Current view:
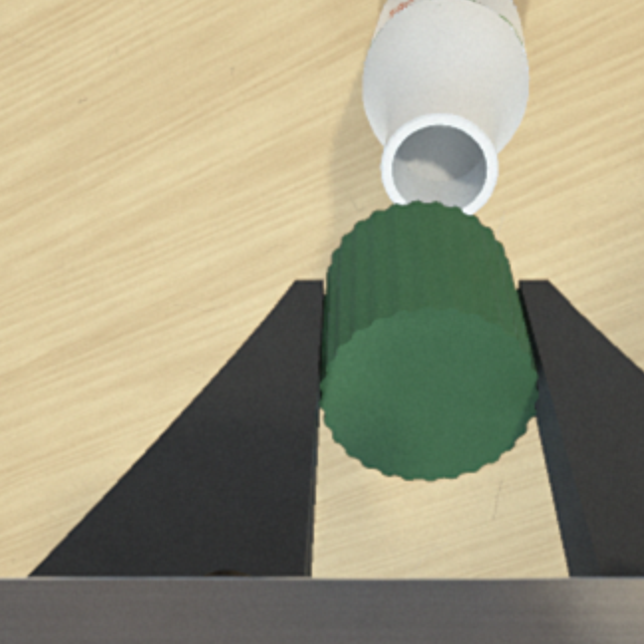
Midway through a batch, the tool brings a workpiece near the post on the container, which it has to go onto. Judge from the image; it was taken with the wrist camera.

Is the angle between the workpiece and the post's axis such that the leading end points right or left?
Left
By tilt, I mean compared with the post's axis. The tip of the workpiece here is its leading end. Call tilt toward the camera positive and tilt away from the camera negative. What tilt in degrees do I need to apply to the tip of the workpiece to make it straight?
-3°
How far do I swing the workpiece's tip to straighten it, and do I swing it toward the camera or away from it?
3°, away from the camera
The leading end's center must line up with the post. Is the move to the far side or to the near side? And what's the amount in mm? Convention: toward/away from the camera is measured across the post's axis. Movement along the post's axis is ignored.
Near side, 0.3 mm
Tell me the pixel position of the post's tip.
[439, 170]
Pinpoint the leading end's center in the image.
[418, 283]
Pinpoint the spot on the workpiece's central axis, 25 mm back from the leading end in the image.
[428, 395]
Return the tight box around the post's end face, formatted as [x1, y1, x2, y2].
[383, 116, 495, 221]
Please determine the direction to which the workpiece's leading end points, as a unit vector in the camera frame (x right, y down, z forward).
[0.00, -0.55, 0.84]
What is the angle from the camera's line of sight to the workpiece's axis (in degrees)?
31°
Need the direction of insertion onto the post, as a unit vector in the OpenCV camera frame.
[0.09, -0.50, 0.86]
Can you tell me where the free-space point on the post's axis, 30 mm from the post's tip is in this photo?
[433, 247]
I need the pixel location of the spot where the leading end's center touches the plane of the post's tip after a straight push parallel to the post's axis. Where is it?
[429, 171]
